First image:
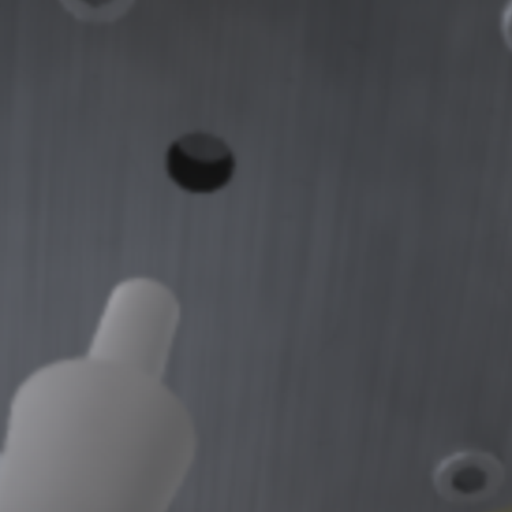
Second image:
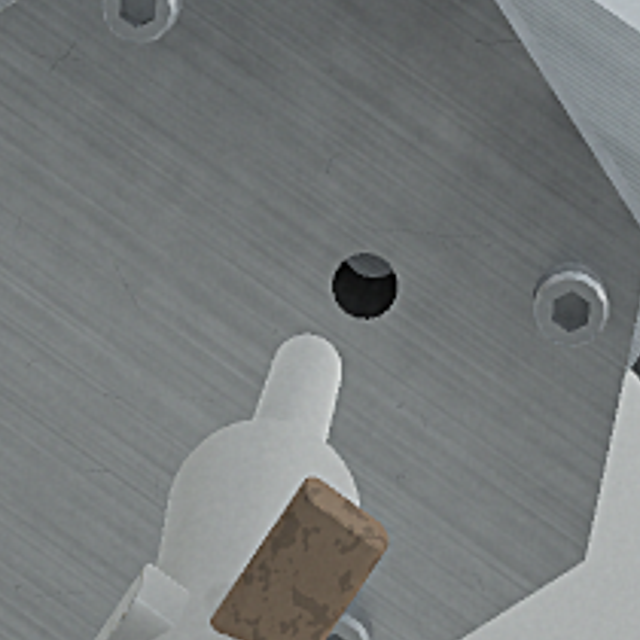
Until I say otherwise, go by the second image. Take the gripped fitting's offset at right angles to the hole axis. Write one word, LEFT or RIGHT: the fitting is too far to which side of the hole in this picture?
LEFT
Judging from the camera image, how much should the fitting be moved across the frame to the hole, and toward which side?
2.8 mm toward the right
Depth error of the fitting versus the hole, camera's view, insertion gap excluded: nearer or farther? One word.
nearer
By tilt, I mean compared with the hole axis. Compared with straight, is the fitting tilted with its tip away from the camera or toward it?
It's tilted with its tip away from the camera.
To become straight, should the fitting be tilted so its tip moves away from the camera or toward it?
It should be tilted so its tip moves toward the camera.
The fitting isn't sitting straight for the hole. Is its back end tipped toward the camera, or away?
Toward
